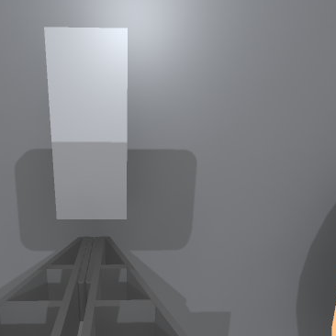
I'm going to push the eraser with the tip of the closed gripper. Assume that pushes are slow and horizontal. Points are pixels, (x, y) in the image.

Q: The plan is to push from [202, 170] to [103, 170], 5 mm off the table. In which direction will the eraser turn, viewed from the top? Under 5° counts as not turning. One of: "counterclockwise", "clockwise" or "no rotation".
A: clockwise
